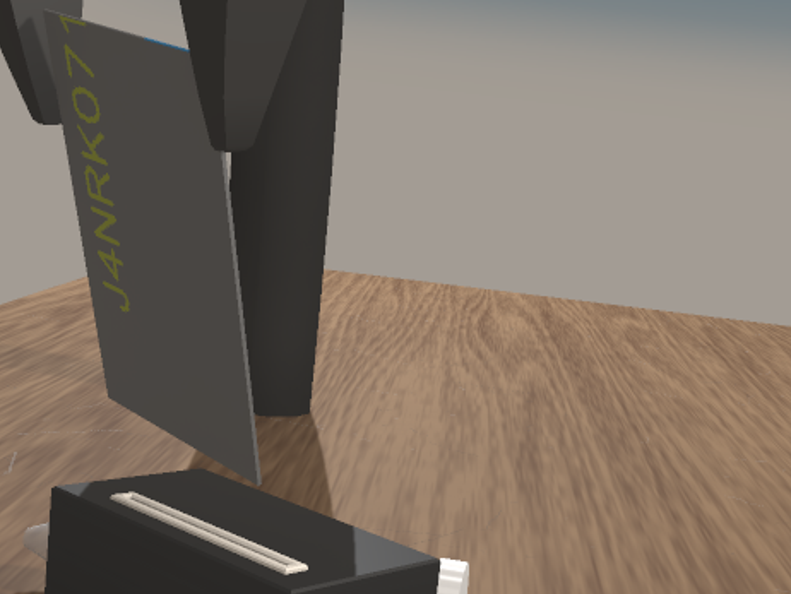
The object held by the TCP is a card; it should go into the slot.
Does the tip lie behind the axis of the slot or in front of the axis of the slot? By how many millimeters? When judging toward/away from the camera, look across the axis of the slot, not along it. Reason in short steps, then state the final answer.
Tip at [180, 439], slot at [204, 527]
Gap along the axis ≈ 19.2 mm
Pushed straight in, it lands at [173, 525]
Its miss has a component of 0.4 px toward the viewer
Scale that way ≈ 1.34 px/mm
Offset = 0.4 / 1.34 = 0.3 mm
So: 0.3 mm in front
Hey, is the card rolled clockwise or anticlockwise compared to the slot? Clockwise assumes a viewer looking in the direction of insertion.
clockwise
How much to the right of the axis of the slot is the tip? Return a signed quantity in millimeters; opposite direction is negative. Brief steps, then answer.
Tip at [180, 439], slot at [204, 527]
Gap along the axis ≈ 19.2 mm
Pushed straight in, it lands at [173, 525]
Its miss has a component of 31.0 px to the left
Scale that way ≈ 4.69 px/mm
Offset = 31.0 / 4.69 = 6.6 mm
So: -6.6
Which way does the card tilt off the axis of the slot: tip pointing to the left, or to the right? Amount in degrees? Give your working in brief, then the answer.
Tip at [180, 439]
50 mm back along its center line: [149, 218]
If it were straight, that would be at [200, 202]
The difference has a component of 47.6 px to the left
At about 5.1 px/mm, that's 47.6 / 5.1 = 9.3 mm
Its upper end leans asin(9.3 / 50) = 11° that way, so its tip points to the right
So: 11 degrees right
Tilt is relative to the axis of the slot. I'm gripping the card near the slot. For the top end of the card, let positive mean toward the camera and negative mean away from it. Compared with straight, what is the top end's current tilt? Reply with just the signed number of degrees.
17
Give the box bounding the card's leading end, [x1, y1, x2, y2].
[111, 398, 257, 484]
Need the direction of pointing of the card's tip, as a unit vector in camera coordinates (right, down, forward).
[0.03, 0.86, 0.50]
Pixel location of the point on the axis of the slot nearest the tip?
[211, 441]
